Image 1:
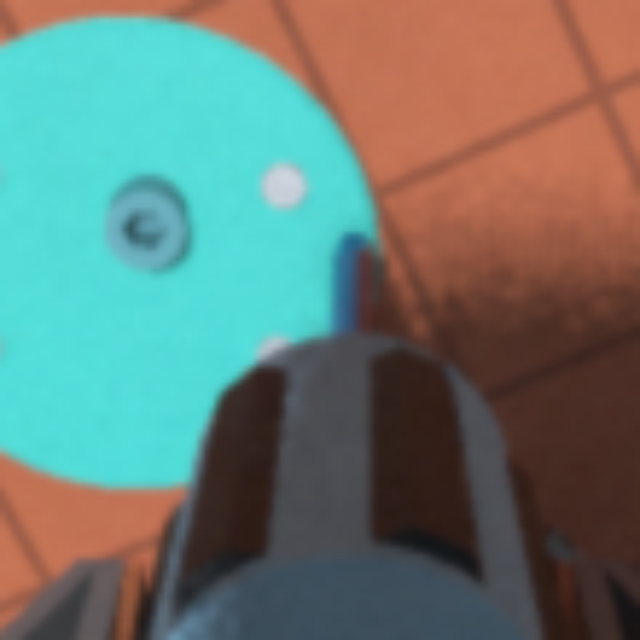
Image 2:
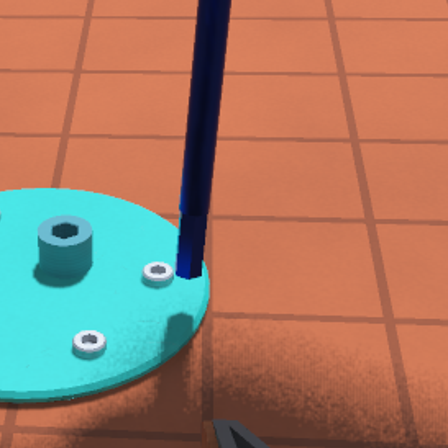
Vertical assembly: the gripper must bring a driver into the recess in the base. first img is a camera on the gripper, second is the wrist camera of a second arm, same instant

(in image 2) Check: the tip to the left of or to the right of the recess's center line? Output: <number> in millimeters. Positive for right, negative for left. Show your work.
Tip at [187, 273], recess at [64, 230]
Gap along the axis ≈ 0.4 mm
Pushed straight in, it lands at [187, 275]
Its miss has a component of 122.6 px right
Scale that way ≈ 6.98 px/mm
Offset = 122.6 / 6.98 = 17.6 mm
So: 17.6
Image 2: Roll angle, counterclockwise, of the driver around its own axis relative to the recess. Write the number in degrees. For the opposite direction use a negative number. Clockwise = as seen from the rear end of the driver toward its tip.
2
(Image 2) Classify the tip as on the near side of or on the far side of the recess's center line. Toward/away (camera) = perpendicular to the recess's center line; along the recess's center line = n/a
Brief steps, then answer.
Image 2: tip at [187, 273], recess at [64, 230]
Image 1: tip at [353, 248], recess at [144, 231]
Let g be the gap along the axis, d the offset away from image 2's camera, and s the offset to the right in image 2
s ≈ 17.6 mm
In image 2 it looks -6.8 mm out along the axis: 0.83 g + 0.56 d - 0.03 s = -6.8
In image 1 it looks -3.5 mm out along the axis: 0.33 g - 0.68 d - 0.66 s = -3.5
Solving: g = 0.4 mm, d = -11.8 mm
So: Near side
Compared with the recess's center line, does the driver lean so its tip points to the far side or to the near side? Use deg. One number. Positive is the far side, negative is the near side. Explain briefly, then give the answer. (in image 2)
If it were straight, the driver would be seen about 54° from end-on
It's seen about 61° from end-on
Its rear end leans 61 - 54 = 7° to the far side, so its tip points to the near side
So: -7
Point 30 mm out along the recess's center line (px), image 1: [116, 339]
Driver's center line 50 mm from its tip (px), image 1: [352, 371]
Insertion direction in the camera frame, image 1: [0.00, -0.34, 0.94]
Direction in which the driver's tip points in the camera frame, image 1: [0.00, -0.21, 0.98]
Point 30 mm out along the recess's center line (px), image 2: [57, 44]
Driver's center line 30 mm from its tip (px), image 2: [208, 68]
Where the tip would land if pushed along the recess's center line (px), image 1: [353, 247]
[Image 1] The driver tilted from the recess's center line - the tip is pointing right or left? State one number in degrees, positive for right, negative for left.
1
